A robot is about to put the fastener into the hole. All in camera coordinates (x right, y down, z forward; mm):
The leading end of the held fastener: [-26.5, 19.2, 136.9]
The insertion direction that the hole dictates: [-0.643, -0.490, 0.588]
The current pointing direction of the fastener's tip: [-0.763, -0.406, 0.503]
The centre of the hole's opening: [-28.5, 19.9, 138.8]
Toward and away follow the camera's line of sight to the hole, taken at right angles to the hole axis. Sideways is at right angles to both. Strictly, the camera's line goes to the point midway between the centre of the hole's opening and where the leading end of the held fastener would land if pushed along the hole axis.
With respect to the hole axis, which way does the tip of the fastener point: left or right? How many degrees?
left, 9°

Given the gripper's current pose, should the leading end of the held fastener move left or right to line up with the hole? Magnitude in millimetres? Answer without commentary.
left, 1.5 mm

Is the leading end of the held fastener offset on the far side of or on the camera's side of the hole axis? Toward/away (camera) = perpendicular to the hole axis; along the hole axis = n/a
camera's side
